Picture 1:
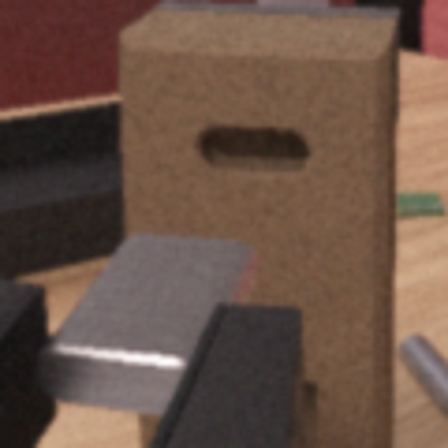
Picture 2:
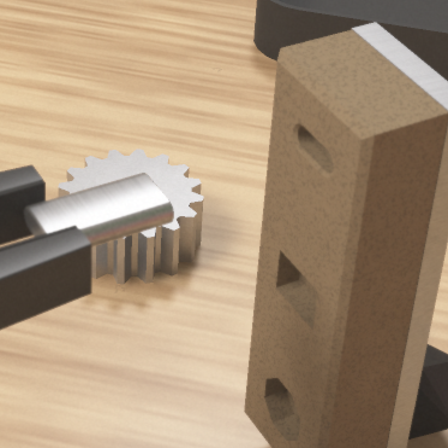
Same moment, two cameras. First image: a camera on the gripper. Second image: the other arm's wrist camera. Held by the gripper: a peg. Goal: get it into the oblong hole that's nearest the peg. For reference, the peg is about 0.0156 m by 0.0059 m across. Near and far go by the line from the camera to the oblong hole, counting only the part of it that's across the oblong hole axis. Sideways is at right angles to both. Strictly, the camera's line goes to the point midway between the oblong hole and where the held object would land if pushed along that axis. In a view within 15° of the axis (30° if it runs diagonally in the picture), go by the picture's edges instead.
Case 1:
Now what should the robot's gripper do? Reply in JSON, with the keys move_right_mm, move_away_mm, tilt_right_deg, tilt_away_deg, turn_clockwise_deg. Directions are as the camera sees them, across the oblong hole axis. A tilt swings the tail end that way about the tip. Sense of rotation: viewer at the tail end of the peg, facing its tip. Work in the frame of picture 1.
{"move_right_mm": 0.0, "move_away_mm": 0.0, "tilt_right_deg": 0, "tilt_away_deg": 0, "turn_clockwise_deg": 0}
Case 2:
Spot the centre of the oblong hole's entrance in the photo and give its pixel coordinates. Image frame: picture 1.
(253, 152)
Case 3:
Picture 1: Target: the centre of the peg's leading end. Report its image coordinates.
(190, 260)
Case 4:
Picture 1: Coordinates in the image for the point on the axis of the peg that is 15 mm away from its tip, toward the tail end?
(156, 318)
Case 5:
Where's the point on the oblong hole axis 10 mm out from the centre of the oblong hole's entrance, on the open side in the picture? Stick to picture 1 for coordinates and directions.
(240, 173)
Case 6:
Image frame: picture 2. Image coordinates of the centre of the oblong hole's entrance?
(312, 150)
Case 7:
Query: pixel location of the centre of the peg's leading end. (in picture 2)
(158, 196)
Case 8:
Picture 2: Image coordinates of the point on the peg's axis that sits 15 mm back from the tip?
(97, 215)
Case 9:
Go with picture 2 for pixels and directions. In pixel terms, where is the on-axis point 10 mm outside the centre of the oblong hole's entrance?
(276, 161)
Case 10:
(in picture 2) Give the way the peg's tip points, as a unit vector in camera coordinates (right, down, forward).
[0.86, -0.26, 0.44]
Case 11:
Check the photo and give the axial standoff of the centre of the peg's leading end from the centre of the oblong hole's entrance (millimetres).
41
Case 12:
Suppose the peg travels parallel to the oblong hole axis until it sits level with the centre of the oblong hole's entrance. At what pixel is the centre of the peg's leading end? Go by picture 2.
(312, 150)
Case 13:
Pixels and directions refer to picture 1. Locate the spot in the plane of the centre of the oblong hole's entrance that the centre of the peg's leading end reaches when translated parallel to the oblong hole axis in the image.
(253, 152)
